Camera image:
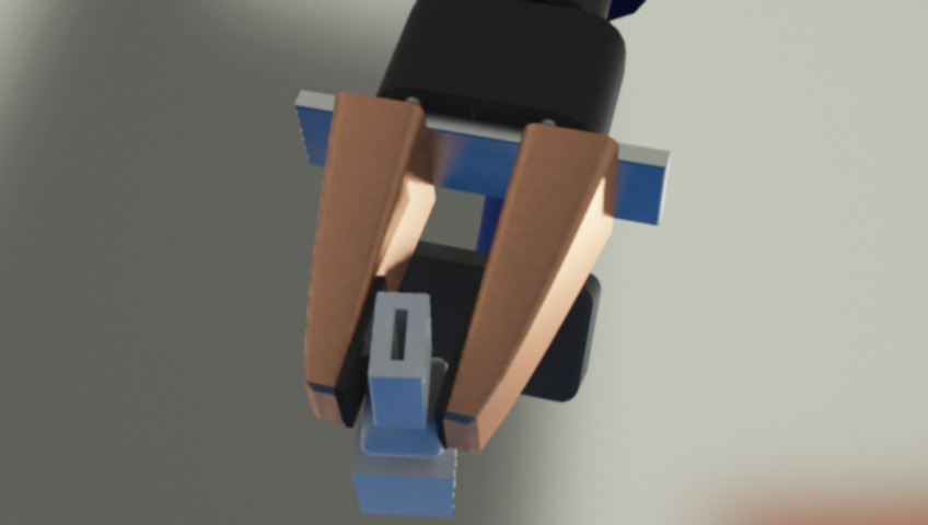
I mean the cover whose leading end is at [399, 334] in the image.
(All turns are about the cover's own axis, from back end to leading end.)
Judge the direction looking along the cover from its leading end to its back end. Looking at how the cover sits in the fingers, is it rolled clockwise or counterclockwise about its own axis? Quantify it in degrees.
12.3° counterclockwise
